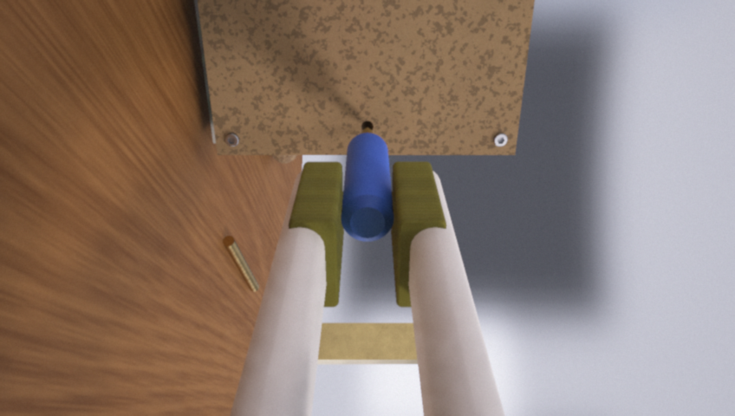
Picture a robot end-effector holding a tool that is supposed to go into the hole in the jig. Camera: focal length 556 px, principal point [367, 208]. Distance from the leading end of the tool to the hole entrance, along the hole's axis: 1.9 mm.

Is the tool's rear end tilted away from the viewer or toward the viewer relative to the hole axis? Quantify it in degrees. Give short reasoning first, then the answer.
Tip at [367, 128]
50 mm back along its center line: [367, 196]
If it were straight, that would be at [367, 196]
The difference has a component of 0.2 px away from the viewer
At about 3.83 px/mm, that's 0.2 / 3.83 = 0.1 mm
Its rear end leans asin(0.1 / 50) = 0° that way
=> 0°

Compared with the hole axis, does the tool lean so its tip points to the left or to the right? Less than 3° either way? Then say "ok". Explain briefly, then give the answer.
Tip at [367, 128]
50 mm back along its center line: [367, 196]
If it were straight, that would be at [367, 196]
The difference has a component of 0.1 px to the right
At about 4.24 px/mm, that's 0.1 / 4.24 = 0.0 mm
Its rear end leans asin(0.0 / 50) = 0° that way
=> ok

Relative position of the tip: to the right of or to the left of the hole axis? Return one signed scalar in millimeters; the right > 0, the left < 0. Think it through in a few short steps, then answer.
Tip at [367, 128], hole at [367, 126]
Gap along the axis ≈ 1.9 mm
Pushed straight in, it lands at [367, 126]
Its miss has a component of 0.0 px to the left
Scale that way ≈ 3.13 px/mm
Offset = 0.0 / 3.13 = 0.0 mm
=> 0.0
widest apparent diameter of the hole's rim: 12 px
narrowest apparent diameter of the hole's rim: 12 px
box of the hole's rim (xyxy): [361, 120, 373, 132]
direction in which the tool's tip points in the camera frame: [0.00, -0.45, 0.89]
